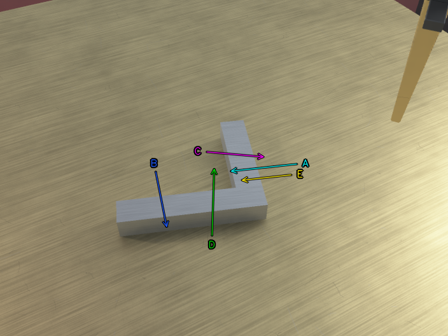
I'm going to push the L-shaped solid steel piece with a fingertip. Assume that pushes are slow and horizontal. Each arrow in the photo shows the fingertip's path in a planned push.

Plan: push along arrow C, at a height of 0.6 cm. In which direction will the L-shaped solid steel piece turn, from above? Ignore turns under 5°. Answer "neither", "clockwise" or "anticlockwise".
clockwise
